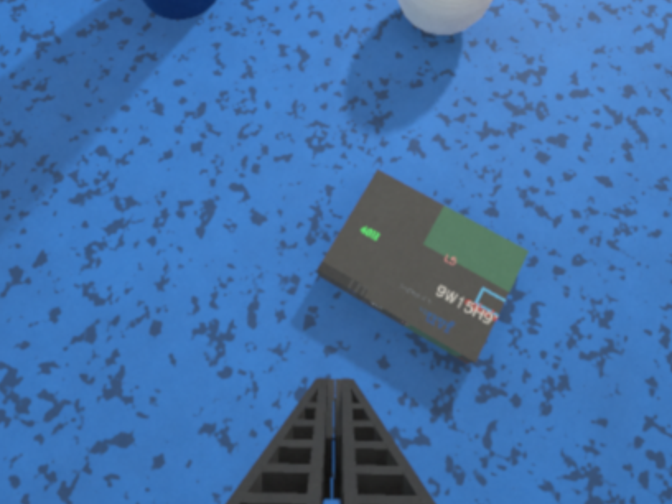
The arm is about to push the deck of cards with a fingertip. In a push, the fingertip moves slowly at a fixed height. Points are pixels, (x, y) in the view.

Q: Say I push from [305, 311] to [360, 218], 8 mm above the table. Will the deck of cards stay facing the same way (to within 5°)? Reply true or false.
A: false
